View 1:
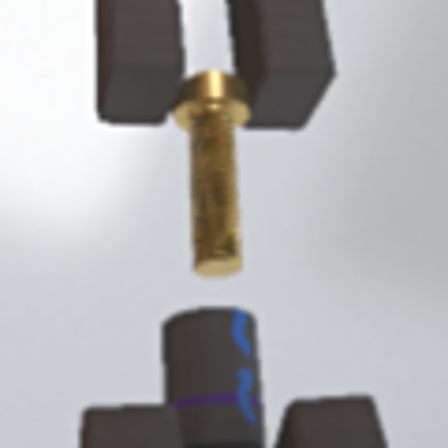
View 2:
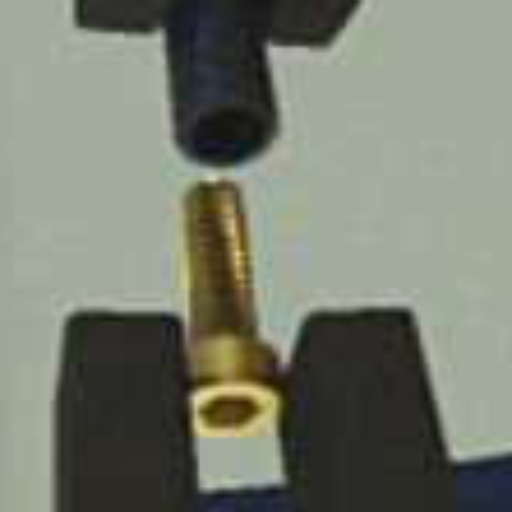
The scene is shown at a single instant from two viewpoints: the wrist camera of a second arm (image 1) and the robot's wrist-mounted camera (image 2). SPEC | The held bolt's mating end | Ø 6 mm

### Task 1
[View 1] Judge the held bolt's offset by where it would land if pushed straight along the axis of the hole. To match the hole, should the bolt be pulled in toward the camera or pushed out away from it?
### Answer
Pulled in
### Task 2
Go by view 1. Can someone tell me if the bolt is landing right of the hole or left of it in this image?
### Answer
It's landing right of it.
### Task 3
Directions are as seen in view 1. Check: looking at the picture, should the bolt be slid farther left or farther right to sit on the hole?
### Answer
Farther left
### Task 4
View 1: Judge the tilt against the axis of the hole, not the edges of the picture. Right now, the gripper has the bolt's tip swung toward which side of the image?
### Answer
Left
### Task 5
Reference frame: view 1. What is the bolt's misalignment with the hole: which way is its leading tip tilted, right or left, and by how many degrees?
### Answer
Left, 2.1 degrees
